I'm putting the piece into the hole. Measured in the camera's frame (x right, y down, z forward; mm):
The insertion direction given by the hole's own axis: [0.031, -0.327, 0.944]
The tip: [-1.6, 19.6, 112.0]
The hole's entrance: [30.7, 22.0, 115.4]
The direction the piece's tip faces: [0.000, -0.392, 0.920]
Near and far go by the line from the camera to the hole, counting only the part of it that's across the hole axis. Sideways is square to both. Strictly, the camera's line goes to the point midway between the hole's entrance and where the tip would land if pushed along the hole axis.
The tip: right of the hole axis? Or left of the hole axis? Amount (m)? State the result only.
0.0309 m left
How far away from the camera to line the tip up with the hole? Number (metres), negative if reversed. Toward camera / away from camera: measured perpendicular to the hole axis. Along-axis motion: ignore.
0.0096
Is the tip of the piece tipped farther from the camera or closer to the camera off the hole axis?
Closer
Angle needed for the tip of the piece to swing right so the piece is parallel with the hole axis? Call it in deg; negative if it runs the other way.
1
